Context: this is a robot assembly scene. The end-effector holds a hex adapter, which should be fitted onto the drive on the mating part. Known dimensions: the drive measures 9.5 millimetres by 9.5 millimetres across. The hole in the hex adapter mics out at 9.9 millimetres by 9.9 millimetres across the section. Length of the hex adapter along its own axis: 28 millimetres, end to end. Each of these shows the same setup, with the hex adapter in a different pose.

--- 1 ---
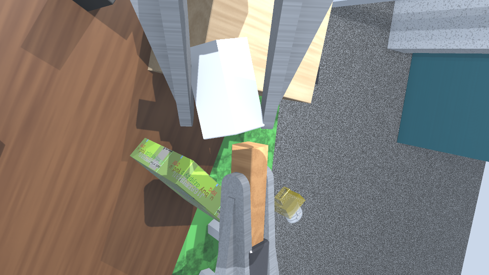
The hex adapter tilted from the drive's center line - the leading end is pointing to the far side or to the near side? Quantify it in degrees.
Near side, 2°

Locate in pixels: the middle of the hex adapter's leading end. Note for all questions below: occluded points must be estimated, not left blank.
(232, 131)

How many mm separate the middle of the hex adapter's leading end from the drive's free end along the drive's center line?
5.5 mm

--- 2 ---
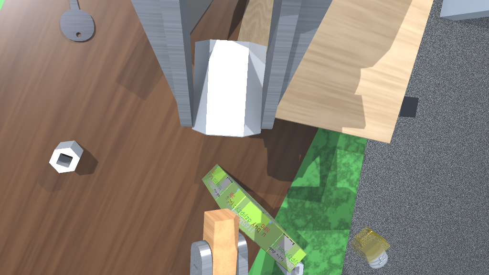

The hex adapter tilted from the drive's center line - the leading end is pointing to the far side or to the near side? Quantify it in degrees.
0°

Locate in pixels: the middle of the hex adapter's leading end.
(226, 131)

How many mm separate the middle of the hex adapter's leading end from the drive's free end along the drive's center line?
29.1 mm

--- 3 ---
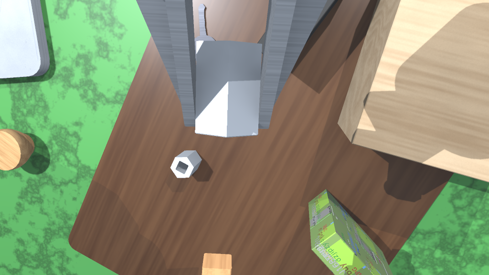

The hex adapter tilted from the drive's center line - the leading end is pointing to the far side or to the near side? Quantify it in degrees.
0°

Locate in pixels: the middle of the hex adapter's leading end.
(226, 131)

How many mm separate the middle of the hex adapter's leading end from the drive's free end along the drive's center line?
42.7 mm

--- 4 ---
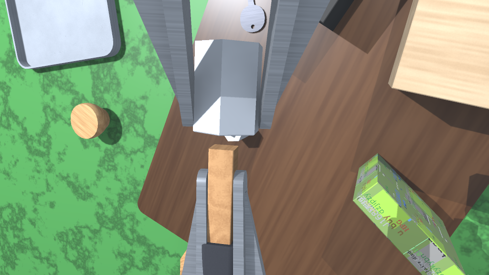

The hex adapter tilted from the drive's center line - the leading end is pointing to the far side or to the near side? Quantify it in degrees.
Near side, 2°

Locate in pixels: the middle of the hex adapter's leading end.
(226, 131)

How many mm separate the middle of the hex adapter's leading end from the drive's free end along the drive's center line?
7.8 mm

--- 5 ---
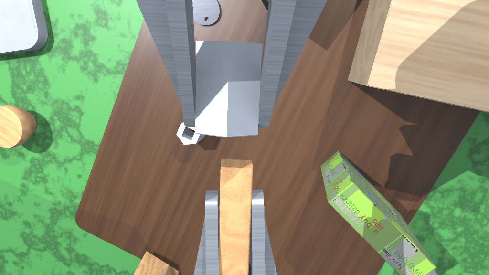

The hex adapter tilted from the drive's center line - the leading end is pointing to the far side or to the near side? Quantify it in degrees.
0°

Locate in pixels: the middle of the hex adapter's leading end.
(226, 131)

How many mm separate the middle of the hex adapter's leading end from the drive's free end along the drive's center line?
7.6 mm
